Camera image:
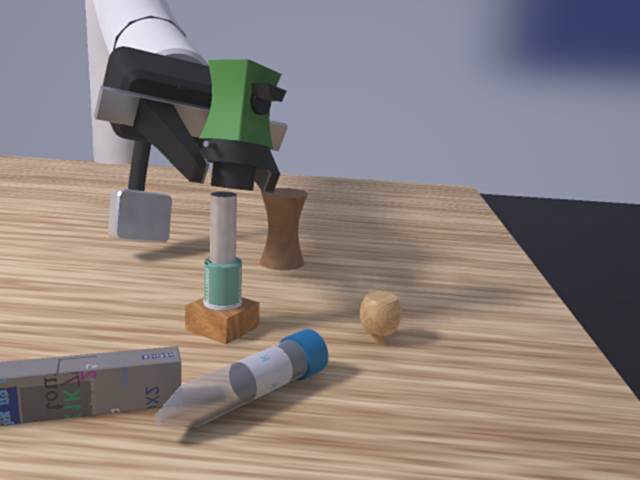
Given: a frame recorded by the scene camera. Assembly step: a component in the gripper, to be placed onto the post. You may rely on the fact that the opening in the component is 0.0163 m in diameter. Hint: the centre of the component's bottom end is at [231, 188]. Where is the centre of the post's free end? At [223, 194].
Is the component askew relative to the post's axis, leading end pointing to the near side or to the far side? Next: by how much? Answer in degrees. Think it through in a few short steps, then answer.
If it were straight, the component would be seen about 78° from end-on
It's seen about 91° from end-on
Its top leans 91 - 78 = 13° to the far side, so its leading end points to the near side
Answer: Near side, 13°

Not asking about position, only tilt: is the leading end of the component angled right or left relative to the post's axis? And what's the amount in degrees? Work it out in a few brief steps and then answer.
Leading end at [231, 188]
50 mm back along its center line: [241, 104]
If it were straight, that would be at [232, 103]
The difference has a component of 8.7 px right
At about 1.72 px/mm, that's 8.7 / 1.72 = 5.1 mm
Its top leans asin(5.1 / 50) = 6° that way, so its leading end points left
Answer: Left, 6°

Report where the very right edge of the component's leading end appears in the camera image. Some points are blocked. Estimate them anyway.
[253, 191]

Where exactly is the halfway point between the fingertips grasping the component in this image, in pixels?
[237, 178]

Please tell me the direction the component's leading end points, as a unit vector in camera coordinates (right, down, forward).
[-0.12, 0.99, 0.05]

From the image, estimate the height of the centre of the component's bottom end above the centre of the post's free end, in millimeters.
3.8 mm

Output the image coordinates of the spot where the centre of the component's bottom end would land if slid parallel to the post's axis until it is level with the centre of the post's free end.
[231, 194]

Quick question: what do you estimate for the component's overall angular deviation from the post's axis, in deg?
14°
